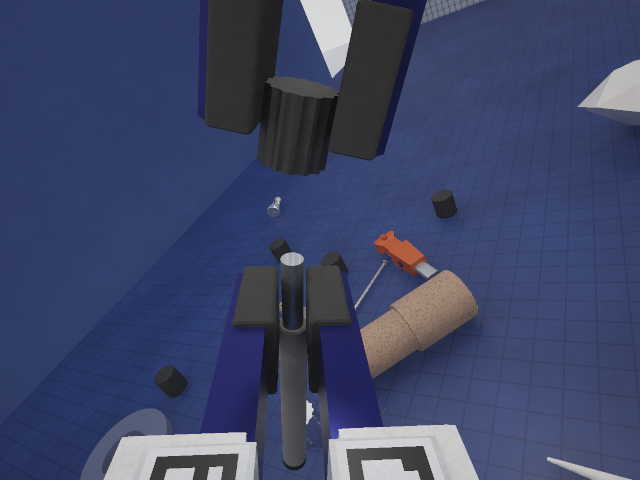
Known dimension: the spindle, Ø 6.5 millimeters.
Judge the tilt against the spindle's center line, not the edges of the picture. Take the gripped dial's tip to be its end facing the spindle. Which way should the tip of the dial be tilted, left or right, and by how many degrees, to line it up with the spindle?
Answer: Right, 9 degrees
